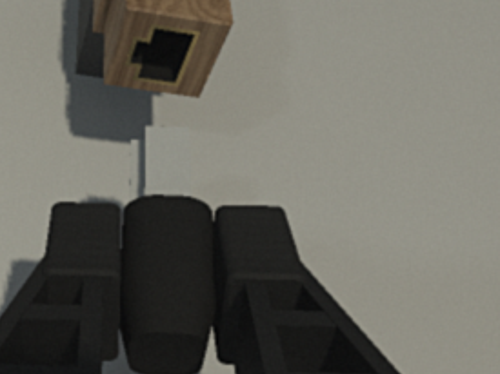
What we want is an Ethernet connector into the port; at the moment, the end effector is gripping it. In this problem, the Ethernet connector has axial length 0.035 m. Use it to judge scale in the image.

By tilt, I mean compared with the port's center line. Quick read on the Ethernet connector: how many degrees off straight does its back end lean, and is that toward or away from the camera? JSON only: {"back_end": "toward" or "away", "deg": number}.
{"back_end": "toward", "deg": 2}

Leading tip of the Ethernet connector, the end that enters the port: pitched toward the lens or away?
Away

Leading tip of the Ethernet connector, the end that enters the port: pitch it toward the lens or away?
Toward the lens

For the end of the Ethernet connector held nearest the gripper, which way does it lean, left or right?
left

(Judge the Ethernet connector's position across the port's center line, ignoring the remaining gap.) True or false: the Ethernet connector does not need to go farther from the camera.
True

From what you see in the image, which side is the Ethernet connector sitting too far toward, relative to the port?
The left

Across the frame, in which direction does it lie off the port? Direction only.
left

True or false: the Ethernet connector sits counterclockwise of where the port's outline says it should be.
True.
